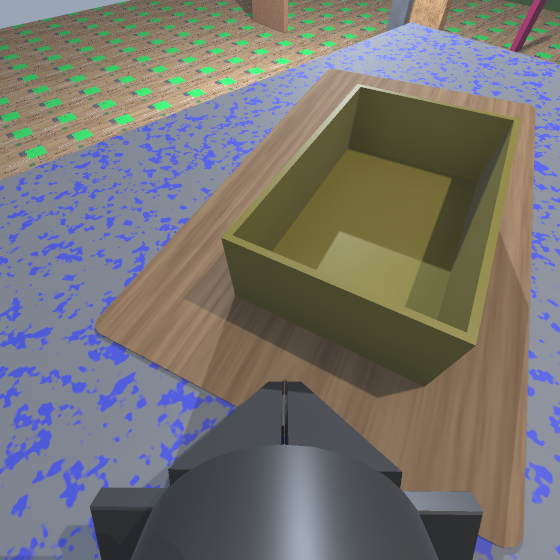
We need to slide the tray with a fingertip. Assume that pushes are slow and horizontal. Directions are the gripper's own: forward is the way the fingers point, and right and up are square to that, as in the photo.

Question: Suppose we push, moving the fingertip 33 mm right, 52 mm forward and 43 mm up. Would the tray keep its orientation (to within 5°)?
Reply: Yes.
